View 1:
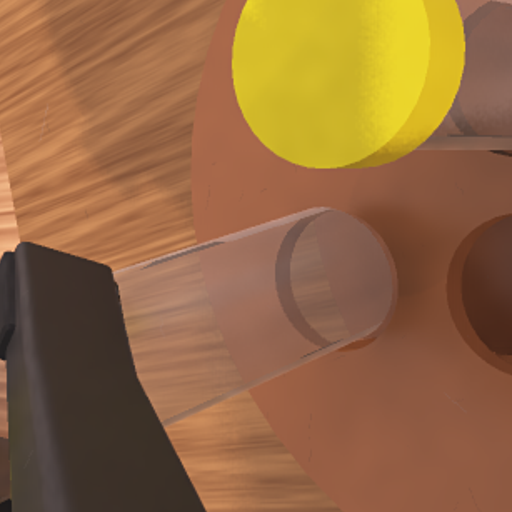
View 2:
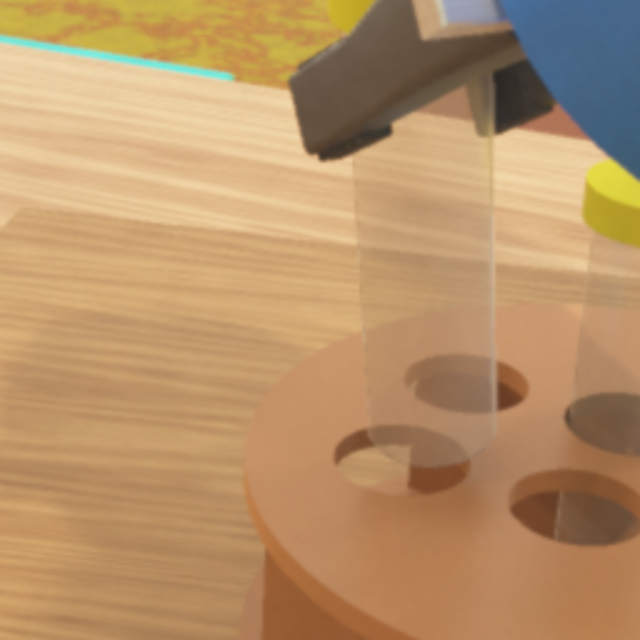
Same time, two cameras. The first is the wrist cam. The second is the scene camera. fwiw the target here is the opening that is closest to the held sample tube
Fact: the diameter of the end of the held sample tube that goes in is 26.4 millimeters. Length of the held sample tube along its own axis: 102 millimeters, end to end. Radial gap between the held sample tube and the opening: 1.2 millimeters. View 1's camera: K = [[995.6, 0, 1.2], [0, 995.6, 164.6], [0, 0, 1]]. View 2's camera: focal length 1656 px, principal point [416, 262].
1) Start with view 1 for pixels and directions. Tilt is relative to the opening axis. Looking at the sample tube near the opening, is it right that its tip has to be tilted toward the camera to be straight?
No
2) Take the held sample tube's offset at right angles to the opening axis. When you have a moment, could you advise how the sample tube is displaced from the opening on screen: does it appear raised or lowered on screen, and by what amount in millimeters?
Raised, 1.5 mm
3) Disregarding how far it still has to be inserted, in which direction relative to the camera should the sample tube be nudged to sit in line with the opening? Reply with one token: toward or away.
away
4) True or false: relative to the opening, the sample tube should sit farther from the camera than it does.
True
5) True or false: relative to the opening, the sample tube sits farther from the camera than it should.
False
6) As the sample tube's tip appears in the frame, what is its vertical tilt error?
Tip tilted up
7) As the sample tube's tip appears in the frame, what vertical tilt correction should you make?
Tip tilted down
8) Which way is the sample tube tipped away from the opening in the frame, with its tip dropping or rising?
rising
